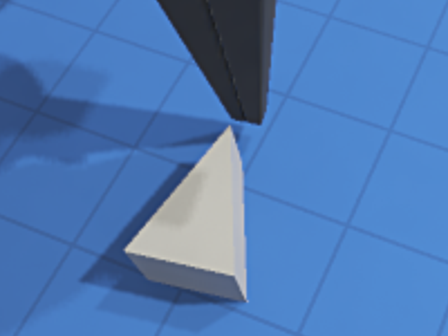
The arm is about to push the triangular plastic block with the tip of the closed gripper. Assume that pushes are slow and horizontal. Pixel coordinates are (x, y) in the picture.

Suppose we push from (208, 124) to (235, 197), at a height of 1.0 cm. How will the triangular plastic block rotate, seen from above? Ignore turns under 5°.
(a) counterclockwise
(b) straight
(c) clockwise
c
